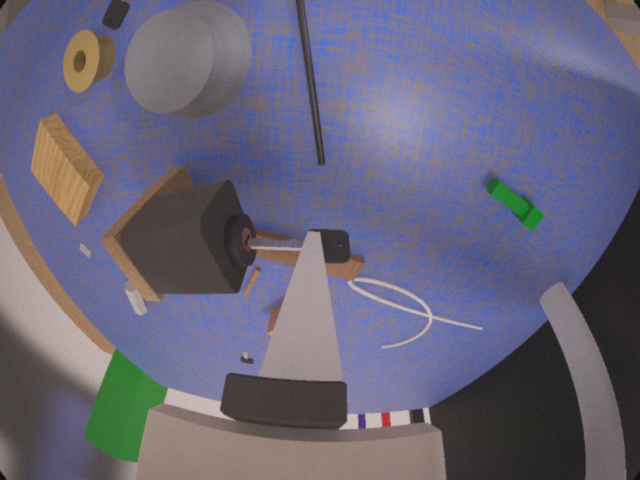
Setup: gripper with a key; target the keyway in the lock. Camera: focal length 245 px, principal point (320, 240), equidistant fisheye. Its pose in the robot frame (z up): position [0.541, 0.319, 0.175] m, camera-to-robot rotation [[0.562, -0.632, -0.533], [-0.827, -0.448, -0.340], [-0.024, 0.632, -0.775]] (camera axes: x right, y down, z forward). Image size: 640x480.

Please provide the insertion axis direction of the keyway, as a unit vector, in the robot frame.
[-0.68, 0.74, 0.00]
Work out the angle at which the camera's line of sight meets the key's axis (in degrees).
73.2°
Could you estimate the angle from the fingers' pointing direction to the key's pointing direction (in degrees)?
90.0°
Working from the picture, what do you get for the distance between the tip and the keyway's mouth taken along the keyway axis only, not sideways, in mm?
1.2 mm
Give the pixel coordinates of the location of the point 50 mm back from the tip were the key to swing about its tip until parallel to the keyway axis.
(335, 233)
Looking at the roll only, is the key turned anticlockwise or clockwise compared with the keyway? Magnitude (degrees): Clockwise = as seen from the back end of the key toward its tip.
Can't tell exactly from this view: somewhere between 2.0° clockwise and 30.0° anticlockwise. A closer look or another angle would help.
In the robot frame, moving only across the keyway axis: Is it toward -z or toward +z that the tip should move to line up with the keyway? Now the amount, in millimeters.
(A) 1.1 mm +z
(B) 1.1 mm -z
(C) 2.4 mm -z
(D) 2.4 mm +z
C
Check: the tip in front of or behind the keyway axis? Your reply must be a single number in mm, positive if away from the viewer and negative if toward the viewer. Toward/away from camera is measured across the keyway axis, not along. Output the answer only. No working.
-1.8
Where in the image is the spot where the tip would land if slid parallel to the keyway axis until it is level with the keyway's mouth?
(246, 242)
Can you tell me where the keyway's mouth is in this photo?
(247, 239)
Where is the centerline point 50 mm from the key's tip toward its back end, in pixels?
(335, 245)
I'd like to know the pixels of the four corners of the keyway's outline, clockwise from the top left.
(248, 233), (249, 236), (246, 246), (244, 242)
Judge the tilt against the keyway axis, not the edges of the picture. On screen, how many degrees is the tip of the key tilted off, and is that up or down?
7.7°, up
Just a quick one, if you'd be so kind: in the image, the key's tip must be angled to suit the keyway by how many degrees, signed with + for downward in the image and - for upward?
+7.7°
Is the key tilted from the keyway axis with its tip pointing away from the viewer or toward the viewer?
toward
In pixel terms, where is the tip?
(248, 242)
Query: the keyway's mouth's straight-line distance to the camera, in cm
14.5 cm
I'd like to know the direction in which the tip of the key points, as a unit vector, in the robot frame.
[-0.54, 0.84, 0.00]
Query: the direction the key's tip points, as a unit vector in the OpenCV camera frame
[-1.00, -0.03, 0.00]
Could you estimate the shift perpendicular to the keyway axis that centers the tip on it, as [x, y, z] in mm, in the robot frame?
[0.1, 0.1, -2.4]
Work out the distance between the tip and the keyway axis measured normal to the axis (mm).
2.4 mm
